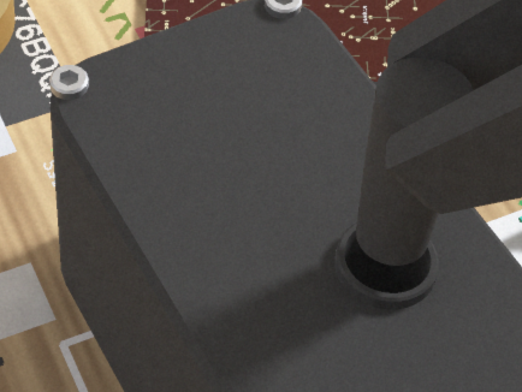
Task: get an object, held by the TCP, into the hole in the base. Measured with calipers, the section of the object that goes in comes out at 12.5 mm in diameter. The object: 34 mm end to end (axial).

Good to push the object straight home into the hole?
Yes. It's lined up and straight, so slide it straight in.
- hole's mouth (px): (387, 256)
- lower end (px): (392, 235)
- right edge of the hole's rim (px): (430, 267)
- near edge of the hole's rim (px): (379, 291)
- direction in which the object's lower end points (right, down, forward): [0.02, 0.67, 0.74]
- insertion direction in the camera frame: [0.02, 0.67, 0.74]
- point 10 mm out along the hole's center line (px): (396, 219)
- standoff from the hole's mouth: 5.8 mm
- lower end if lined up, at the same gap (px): (392, 235)
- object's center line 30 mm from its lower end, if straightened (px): (421, 111)
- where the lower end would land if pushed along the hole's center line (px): (387, 256)
